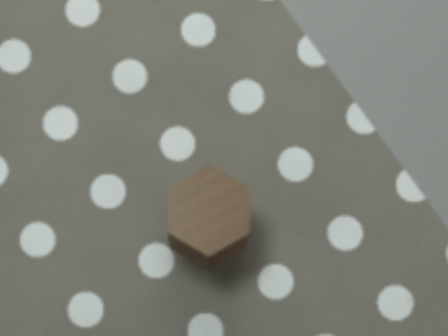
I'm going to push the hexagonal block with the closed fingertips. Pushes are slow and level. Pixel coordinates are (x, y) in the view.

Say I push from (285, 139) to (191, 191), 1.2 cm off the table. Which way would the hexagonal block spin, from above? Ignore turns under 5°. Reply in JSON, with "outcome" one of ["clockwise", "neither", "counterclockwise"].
{"outcome": "counterclockwise"}
